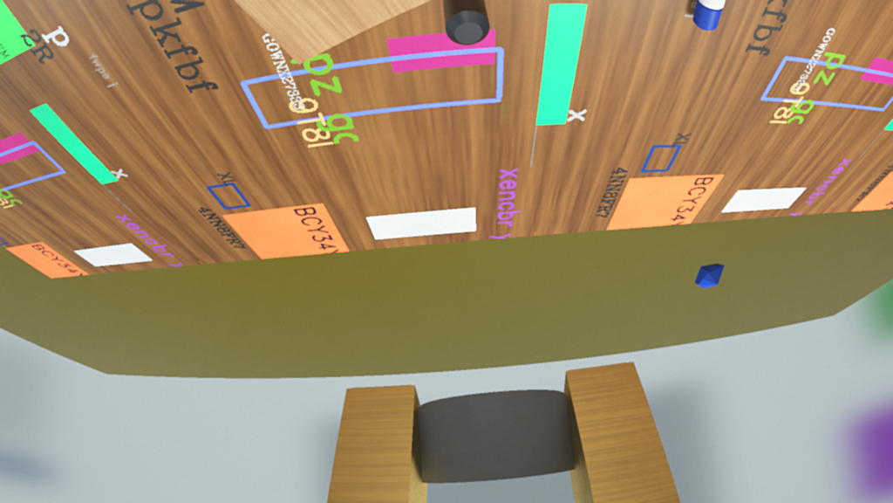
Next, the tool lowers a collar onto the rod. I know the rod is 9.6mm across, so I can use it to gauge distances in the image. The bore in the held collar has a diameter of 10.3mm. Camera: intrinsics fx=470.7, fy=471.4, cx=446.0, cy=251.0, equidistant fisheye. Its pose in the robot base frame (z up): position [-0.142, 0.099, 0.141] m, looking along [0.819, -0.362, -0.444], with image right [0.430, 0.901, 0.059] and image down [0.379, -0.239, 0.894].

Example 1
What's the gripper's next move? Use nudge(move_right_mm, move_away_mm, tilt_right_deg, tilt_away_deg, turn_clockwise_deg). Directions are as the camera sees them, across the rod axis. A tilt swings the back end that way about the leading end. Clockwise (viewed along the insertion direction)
nudge(3.2, -8.7, 0, 0, 0)

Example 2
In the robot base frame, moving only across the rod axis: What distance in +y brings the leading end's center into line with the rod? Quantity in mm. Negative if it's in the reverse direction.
5.7

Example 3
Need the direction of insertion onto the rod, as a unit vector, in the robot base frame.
[0.00, 0.00, -1.00]

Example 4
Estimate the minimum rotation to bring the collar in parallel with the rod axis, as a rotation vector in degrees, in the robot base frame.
[0, 0, 0]

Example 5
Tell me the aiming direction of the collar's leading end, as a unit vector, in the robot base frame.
[0.00, 0.00, -1.00]

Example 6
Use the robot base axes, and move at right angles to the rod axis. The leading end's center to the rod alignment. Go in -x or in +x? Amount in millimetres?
7.3 mm -x

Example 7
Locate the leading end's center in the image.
(492, 402)

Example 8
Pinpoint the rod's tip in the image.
(468, 33)

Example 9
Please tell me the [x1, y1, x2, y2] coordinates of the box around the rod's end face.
[454, 22, 482, 43]

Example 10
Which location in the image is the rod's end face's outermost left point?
(454, 35)

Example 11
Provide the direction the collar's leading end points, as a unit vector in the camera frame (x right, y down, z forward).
[-0.06, -0.89, 0.44]

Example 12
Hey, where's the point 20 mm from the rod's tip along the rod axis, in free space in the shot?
(478, 97)

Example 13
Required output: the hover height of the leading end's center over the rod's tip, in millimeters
72.9

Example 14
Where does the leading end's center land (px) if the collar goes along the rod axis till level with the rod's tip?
(458, 64)

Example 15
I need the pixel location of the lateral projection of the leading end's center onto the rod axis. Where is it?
(513, 392)

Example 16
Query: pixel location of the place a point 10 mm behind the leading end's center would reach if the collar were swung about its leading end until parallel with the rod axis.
(497, 467)
